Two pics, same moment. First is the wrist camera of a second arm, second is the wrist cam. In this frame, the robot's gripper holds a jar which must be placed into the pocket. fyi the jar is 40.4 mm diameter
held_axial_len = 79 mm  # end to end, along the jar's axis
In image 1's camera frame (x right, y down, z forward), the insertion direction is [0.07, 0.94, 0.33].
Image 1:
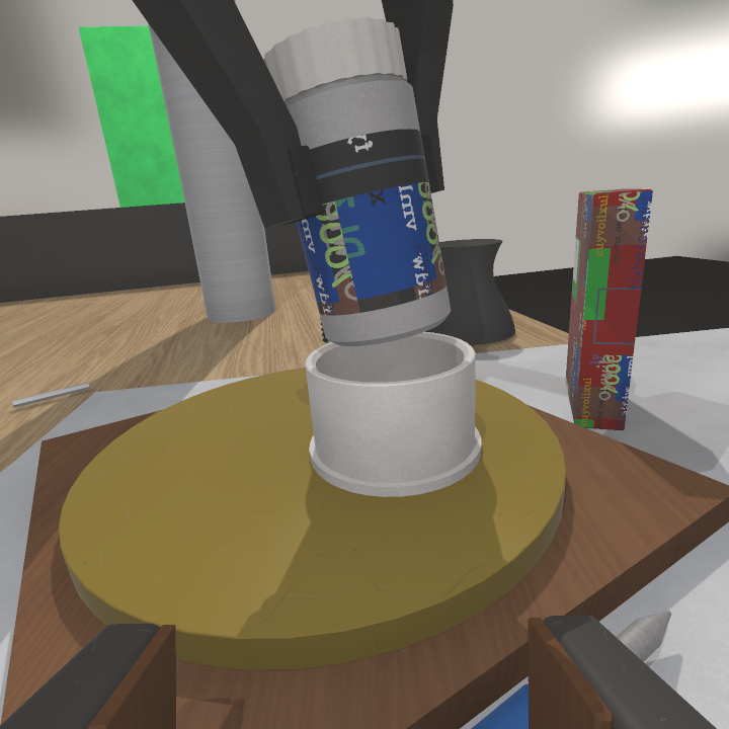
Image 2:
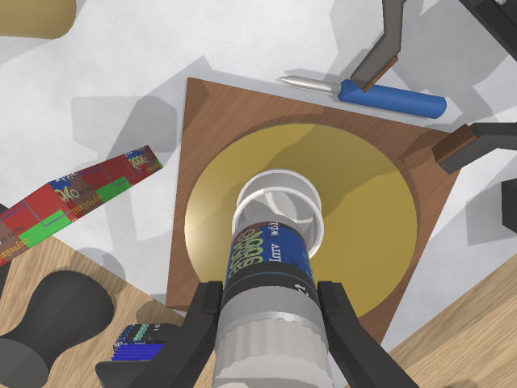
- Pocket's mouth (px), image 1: (389, 353)
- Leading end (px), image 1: (388, 327)
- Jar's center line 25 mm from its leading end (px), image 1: (371, 249)
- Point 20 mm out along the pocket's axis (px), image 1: (385, 289)
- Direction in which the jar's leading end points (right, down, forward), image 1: [0.22, 0.94, 0.28]
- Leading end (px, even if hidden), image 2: (268, 243)
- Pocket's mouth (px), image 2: (277, 230)
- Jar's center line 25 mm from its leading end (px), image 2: (269, 274)
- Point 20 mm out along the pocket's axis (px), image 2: (276, 248)
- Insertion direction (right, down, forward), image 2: [0.08, -0.35, 0.94]
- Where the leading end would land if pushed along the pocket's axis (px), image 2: (269, 237)
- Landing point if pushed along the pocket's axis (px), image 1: (389, 347)
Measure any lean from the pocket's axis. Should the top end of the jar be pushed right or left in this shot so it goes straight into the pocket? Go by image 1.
Right.
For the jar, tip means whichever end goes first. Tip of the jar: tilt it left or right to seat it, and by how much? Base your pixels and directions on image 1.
Left by 8.3°
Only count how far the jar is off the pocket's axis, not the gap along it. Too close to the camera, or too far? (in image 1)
Too far.
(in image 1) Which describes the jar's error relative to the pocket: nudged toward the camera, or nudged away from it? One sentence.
It's nudged away from the camera.
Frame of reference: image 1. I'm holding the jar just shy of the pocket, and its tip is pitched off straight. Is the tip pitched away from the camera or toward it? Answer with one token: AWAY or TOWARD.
TOWARD
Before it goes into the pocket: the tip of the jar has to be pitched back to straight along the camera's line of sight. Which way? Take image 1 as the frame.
Away from the lens
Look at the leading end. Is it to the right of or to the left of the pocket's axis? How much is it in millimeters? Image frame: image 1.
0.3 mm right
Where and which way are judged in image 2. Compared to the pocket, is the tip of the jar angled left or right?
Left.
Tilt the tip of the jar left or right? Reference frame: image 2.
Right
